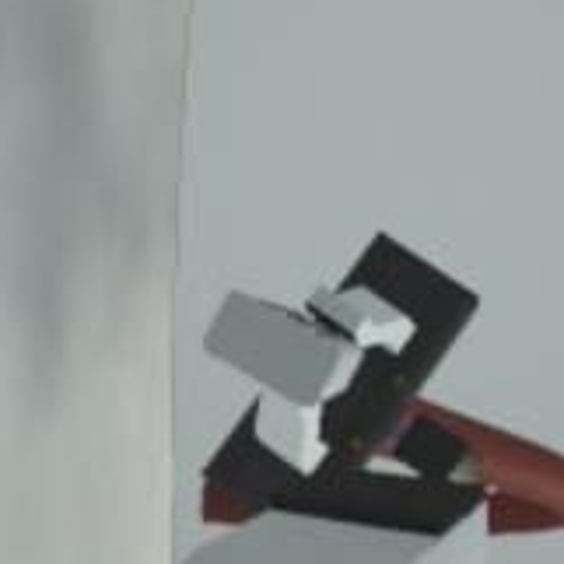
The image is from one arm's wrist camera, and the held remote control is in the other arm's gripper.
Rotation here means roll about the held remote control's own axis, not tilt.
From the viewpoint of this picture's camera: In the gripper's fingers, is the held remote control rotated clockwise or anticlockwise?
anticlockwise
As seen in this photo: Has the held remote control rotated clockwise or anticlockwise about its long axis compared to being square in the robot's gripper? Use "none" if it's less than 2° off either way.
anticlockwise
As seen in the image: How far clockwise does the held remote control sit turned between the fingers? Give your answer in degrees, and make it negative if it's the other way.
-8
